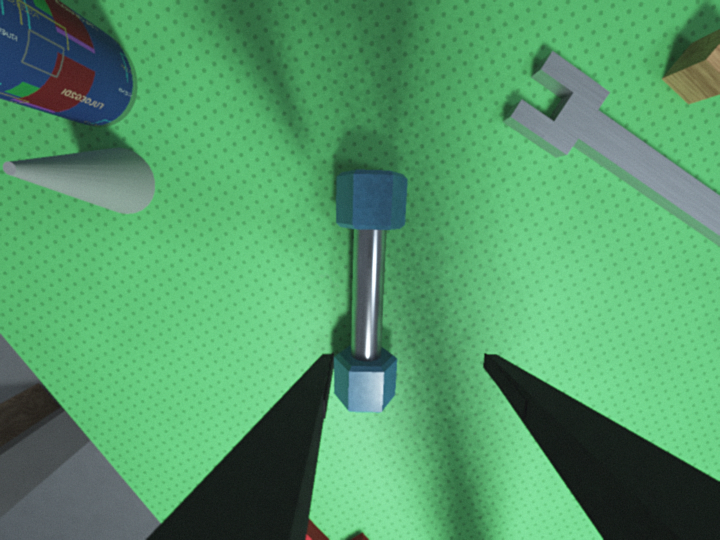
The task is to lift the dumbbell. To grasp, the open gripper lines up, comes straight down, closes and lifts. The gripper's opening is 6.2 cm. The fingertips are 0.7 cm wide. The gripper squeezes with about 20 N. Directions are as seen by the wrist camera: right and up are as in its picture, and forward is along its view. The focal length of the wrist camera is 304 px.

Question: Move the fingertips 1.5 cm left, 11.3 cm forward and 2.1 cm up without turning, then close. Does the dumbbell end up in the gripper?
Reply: Yes

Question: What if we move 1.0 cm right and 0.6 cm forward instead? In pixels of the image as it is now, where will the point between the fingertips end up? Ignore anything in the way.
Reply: (430, 355)

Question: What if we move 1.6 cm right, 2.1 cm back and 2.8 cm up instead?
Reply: (464, 296)

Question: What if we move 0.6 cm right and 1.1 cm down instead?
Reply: (423, 387)

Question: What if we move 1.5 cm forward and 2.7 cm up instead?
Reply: (403, 293)
